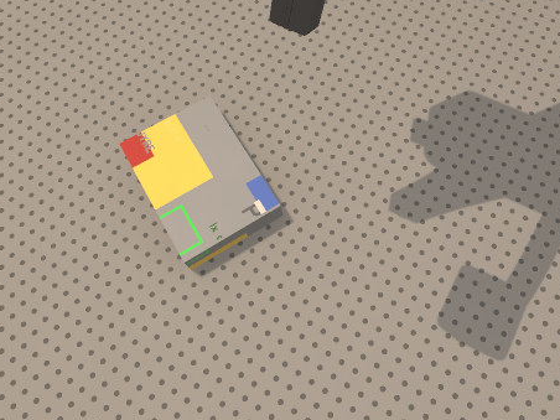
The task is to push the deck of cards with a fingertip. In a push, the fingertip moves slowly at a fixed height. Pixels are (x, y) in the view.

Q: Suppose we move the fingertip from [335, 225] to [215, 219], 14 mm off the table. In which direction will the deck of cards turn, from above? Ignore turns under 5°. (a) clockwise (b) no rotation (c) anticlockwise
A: a
